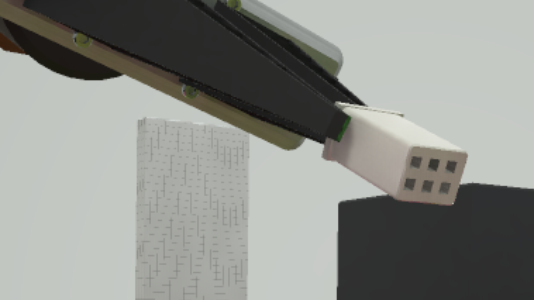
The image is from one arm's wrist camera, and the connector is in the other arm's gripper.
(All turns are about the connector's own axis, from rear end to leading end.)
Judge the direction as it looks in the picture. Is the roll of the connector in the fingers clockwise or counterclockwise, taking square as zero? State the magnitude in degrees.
16 degrees counterclockwise

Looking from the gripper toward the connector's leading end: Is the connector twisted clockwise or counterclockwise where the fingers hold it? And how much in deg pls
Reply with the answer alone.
16 degrees clockwise

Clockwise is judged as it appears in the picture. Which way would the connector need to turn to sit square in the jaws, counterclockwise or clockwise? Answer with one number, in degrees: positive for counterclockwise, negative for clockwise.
-16

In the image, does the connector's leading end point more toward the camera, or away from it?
toward
